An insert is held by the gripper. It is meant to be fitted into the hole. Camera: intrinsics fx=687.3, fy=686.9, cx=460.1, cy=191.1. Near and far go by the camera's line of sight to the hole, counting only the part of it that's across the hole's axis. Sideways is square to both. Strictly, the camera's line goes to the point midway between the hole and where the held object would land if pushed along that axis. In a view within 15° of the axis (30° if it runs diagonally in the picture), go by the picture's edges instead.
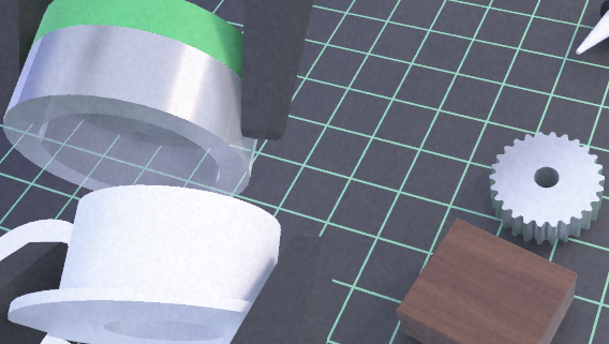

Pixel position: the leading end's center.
[183, 221]

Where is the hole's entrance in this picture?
[133, 158]

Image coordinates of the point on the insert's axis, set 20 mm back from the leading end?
[167, 321]

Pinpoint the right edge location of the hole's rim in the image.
[218, 178]

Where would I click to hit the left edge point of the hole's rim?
[39, 136]

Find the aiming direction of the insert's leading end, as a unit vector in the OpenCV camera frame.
[0.00, -0.93, 0.38]

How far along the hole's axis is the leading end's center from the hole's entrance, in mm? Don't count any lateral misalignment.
21.4 mm

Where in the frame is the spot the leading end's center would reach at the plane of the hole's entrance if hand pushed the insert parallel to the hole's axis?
[205, 129]

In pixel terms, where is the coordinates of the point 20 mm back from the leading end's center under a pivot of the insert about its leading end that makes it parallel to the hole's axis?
[160, 319]

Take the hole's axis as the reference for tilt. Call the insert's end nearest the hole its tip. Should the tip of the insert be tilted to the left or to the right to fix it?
The tip should be tilted to the right.

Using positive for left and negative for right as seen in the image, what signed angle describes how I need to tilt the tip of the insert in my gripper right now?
-4°

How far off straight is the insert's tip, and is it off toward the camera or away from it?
2°, toward the camera

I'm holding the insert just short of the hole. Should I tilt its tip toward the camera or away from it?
Away from the camera.

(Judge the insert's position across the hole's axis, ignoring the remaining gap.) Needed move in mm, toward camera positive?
-23.1 mm

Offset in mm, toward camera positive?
23.1 mm
